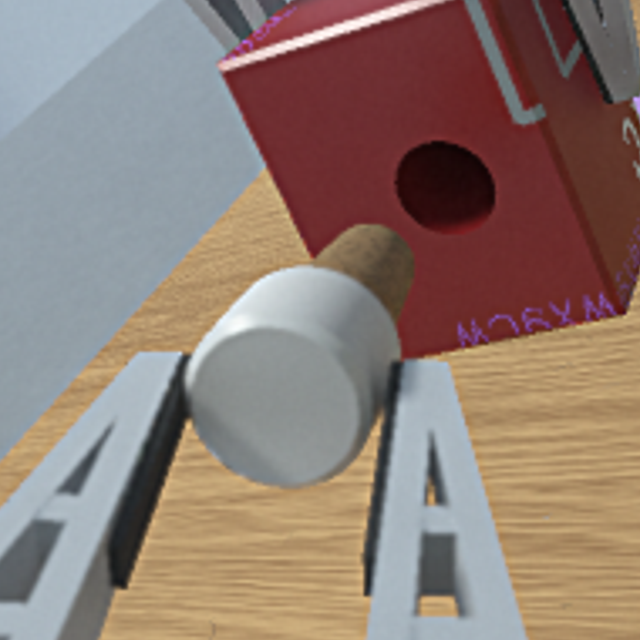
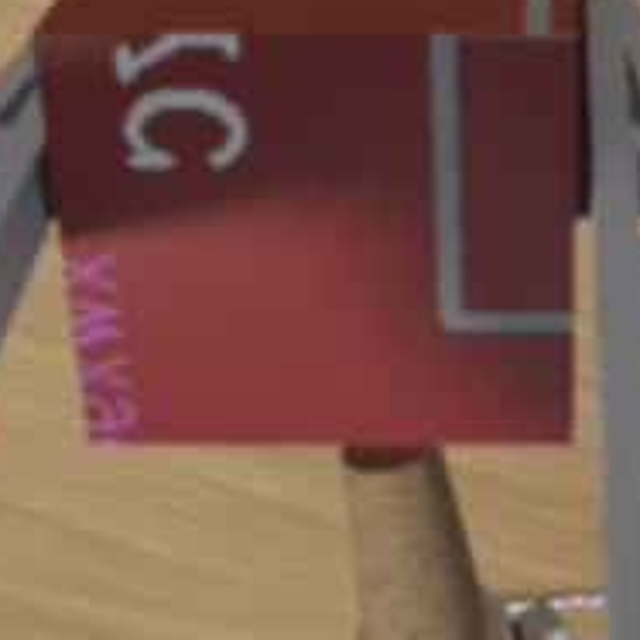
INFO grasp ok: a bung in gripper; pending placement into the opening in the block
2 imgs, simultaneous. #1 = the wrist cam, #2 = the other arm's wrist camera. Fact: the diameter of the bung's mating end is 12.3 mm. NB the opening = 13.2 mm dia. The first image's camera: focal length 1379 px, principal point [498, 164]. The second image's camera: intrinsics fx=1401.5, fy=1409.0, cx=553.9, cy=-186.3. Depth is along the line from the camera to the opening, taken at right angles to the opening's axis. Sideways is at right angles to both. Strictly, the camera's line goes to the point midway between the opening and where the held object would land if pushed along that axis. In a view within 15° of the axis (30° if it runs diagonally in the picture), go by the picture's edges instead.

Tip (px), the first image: [372, 265]
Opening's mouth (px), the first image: [445, 188]
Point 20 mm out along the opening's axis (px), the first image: [395, 267]
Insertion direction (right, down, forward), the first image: [0.25, -0.43, 0.87]
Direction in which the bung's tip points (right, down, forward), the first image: [0.15, -0.28, 0.95]
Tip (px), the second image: [388, 439]
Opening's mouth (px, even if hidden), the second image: [405, 261]
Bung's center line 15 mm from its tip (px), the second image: [414, 567]
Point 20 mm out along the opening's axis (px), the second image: [411, 427]
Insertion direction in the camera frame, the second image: [0.00, -0.94, -0.34]
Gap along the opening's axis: 20.5 mm
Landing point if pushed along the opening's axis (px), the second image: [380, 269]
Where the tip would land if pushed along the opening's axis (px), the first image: [425, 185]
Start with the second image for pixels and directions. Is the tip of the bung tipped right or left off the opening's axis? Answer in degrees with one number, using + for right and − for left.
-8
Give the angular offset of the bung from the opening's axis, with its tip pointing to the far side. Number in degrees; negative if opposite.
8
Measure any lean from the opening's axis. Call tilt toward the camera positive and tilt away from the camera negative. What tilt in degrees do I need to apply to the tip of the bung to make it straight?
+8°
